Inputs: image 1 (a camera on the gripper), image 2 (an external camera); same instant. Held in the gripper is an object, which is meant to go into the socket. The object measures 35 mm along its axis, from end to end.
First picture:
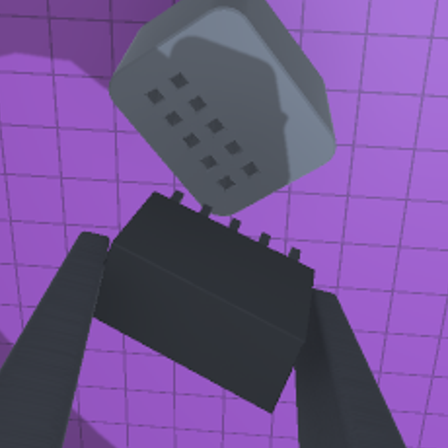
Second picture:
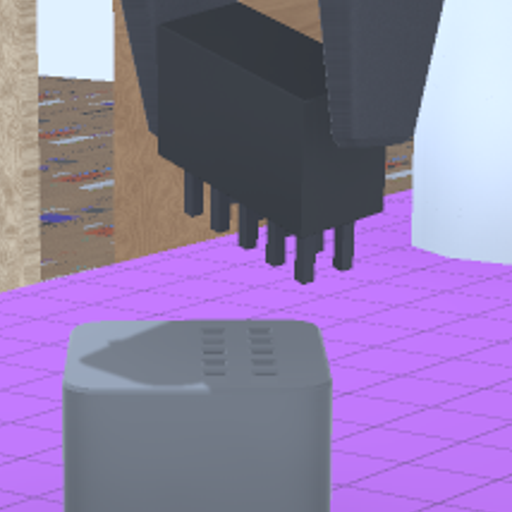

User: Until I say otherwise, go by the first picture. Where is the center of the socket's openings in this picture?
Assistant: [203, 134]
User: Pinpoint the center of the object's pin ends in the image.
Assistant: [230, 237]
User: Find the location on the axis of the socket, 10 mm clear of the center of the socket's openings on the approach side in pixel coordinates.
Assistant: [198, 156]
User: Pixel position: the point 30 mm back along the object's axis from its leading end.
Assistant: [197, 311]
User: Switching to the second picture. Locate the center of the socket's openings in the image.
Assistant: [238, 351]
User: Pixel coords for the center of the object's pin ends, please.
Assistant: [266, 240]
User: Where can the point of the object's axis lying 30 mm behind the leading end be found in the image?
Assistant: [269, 76]
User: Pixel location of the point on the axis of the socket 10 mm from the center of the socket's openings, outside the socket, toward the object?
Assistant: [238, 291]
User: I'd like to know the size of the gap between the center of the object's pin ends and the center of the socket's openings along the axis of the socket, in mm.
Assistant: 14.7 mm
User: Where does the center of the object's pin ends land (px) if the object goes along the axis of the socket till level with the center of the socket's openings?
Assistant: [265, 324]
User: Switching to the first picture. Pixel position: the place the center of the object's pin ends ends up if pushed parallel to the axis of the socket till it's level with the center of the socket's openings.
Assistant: [233, 199]
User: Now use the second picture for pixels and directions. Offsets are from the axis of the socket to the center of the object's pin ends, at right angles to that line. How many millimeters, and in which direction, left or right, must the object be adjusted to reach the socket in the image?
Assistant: 4.6 mm, left
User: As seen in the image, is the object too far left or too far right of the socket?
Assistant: Too far right
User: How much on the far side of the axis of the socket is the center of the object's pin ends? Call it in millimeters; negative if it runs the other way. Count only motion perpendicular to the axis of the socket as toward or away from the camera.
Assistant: 21.3
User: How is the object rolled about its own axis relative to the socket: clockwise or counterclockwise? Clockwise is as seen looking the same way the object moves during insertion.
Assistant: Counterclockwise
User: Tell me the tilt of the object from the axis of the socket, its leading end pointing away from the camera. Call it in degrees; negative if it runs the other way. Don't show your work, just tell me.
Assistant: 16
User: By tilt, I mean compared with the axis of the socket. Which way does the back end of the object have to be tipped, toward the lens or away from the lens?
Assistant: Away from the lens
